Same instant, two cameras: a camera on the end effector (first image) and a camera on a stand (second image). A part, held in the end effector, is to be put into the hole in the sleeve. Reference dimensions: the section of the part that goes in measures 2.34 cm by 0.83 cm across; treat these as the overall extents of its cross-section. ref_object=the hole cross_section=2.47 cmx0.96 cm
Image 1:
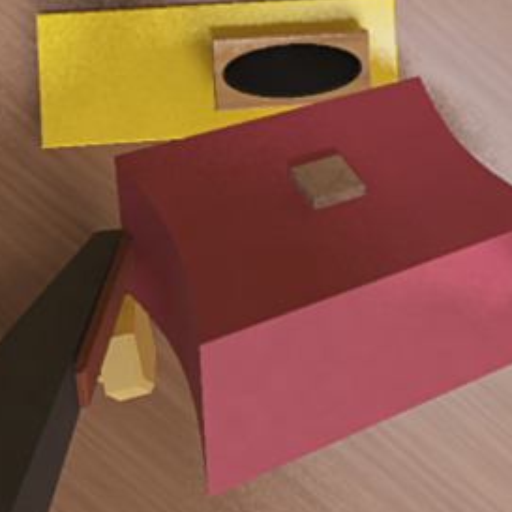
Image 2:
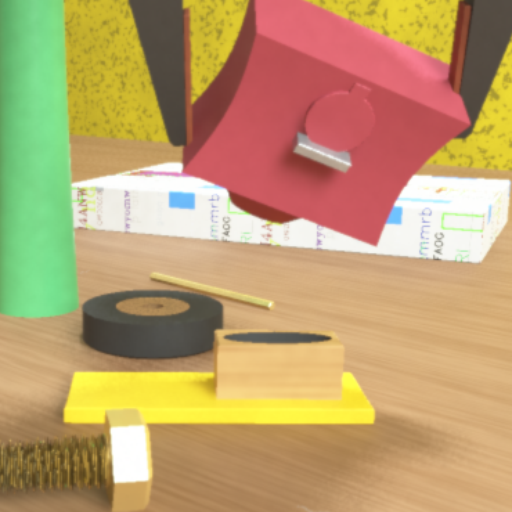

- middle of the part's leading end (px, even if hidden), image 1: (252, 141)
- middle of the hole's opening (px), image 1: (292, 70)
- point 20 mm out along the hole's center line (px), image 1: (292, 79)
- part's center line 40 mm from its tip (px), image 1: (389, 344)
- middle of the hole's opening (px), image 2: (277, 337)
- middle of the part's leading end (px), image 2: (258, 211)
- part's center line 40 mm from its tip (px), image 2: (358, 53)
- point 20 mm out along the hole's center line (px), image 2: (280, 250)
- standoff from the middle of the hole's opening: 29.8 mm
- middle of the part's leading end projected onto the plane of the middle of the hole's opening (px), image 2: (254, 347)
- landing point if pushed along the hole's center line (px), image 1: (260, 116)
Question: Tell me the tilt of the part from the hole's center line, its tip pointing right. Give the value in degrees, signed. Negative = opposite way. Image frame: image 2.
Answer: -26
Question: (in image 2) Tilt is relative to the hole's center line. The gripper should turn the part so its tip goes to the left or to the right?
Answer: So the tip goes to the right.
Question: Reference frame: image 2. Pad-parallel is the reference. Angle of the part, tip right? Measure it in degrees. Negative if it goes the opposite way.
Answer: -25
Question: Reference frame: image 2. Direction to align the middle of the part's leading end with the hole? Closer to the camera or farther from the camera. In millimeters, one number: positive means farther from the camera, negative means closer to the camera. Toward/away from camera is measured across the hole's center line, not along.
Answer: 8.4
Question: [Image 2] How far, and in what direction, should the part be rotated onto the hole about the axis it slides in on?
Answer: 3 degrees clockwise
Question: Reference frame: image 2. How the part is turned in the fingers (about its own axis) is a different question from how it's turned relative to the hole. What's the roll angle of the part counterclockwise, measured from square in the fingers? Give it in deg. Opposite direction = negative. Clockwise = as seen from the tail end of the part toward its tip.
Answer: -2
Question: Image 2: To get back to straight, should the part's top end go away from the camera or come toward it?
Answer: Away
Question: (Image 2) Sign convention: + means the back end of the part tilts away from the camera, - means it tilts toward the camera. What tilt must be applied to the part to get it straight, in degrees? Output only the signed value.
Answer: +27
